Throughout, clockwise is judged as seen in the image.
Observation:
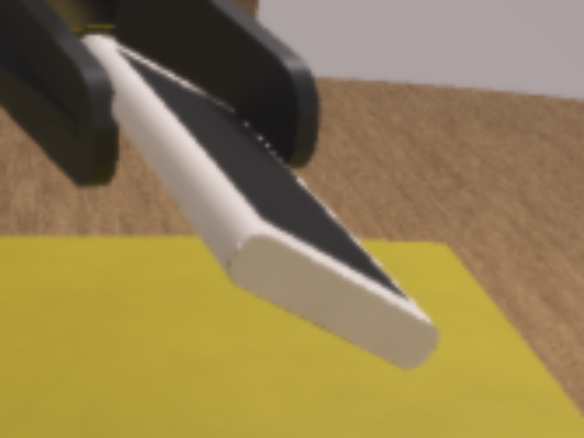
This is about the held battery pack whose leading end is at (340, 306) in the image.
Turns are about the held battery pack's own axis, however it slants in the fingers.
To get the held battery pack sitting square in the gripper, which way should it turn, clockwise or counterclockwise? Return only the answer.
Counterclockwise

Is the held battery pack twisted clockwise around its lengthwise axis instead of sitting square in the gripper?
Yes
